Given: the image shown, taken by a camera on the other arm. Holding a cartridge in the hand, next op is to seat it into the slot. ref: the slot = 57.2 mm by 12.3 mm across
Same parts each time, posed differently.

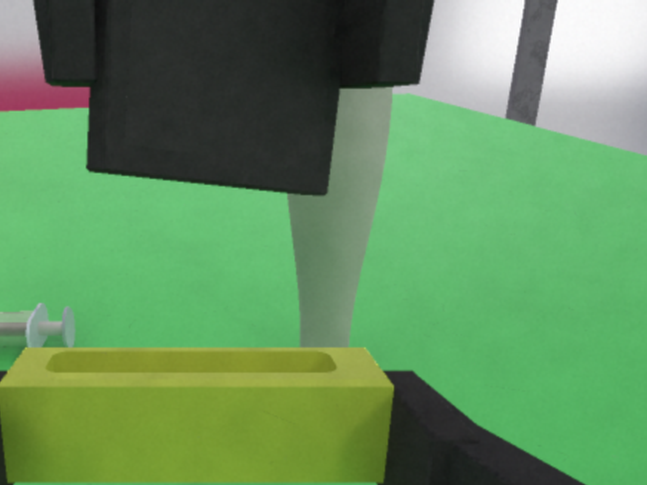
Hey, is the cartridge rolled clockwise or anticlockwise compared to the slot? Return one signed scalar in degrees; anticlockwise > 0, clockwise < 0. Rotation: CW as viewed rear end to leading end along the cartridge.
31

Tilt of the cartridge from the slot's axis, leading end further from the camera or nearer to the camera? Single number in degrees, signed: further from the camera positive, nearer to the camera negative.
-7

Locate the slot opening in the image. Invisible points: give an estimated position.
(191, 361)

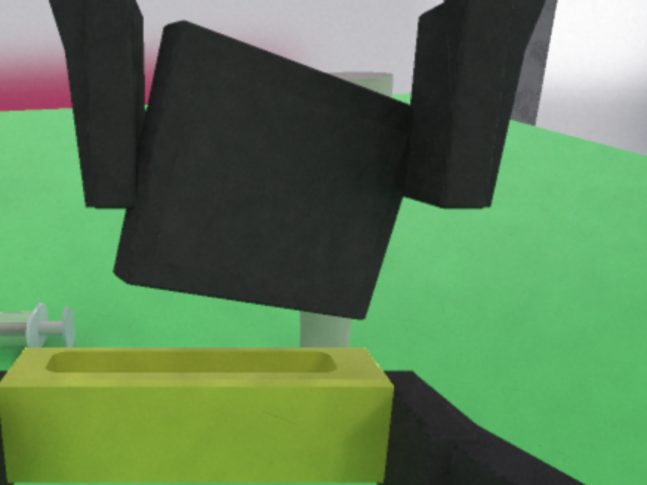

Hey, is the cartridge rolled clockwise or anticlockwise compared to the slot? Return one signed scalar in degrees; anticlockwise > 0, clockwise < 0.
25

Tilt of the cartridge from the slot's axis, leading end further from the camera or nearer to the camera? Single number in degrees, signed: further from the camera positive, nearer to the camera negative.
-5

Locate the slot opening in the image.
(191, 361)

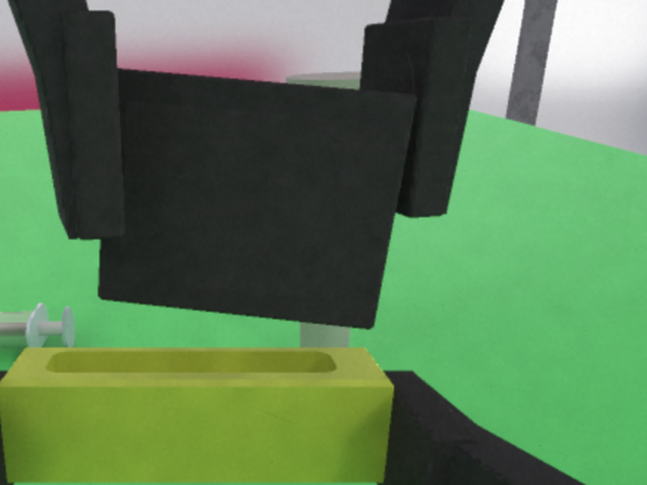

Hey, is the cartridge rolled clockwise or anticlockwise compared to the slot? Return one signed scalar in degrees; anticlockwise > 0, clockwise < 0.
-6

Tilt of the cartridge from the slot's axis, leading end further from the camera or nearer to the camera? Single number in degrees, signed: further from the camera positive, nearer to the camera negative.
0

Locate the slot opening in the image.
(191, 361)

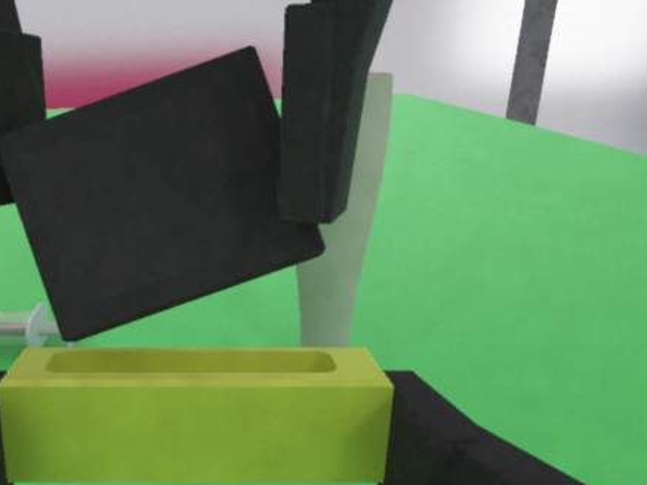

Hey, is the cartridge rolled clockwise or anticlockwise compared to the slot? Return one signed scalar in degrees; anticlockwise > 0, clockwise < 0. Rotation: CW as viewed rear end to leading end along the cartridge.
1

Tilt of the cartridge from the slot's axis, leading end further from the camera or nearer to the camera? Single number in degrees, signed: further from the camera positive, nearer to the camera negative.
-21

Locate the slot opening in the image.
(191, 361)

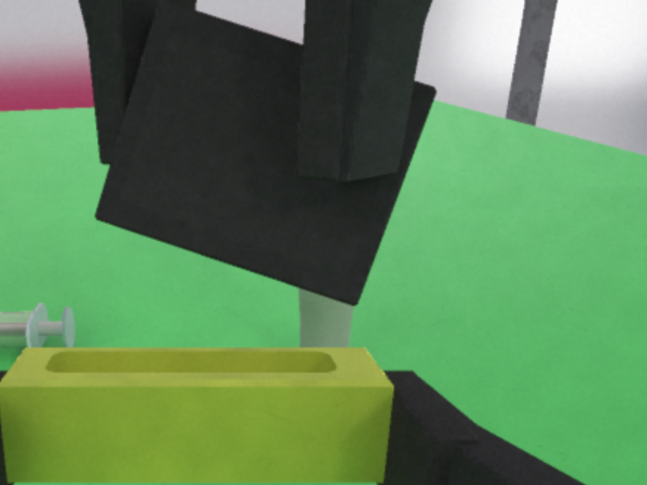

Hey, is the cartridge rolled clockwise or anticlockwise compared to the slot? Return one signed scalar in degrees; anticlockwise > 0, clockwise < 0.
-7

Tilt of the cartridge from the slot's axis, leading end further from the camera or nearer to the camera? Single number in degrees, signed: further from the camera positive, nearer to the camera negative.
-11

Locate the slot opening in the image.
(191, 361)

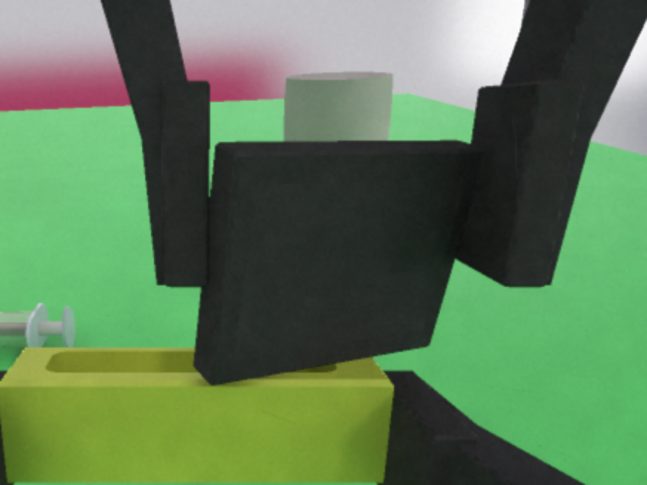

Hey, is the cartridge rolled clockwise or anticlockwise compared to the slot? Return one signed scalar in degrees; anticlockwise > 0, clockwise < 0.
26

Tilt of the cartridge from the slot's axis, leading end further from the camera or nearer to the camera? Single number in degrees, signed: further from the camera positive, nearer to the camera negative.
9

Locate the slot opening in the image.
(191, 361)

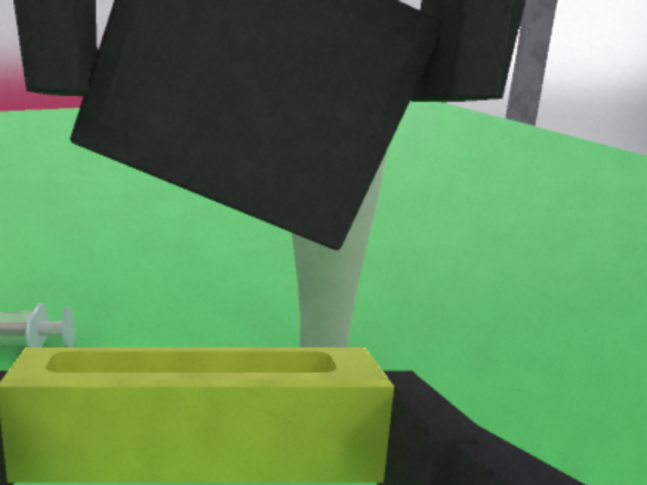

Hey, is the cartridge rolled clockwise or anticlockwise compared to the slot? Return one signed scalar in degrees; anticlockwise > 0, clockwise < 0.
0

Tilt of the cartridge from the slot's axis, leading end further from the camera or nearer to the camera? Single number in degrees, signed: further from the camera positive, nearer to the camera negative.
-1

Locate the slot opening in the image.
(191, 361)

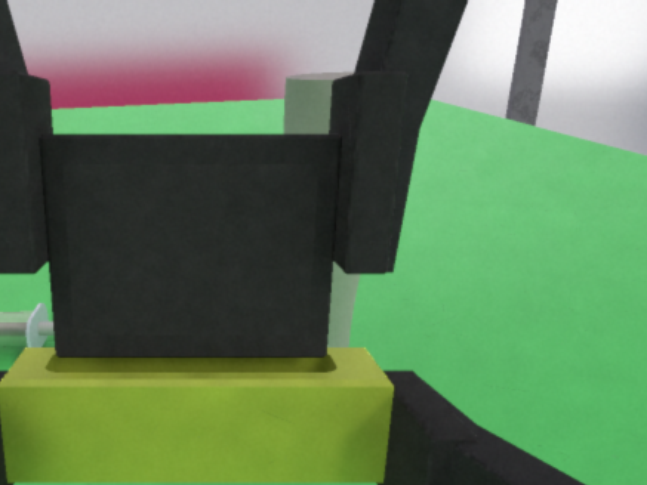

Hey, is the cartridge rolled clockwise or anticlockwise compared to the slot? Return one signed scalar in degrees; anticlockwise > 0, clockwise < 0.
0

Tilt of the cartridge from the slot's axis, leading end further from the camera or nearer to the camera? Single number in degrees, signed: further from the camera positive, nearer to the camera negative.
0

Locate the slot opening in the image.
(191, 361)
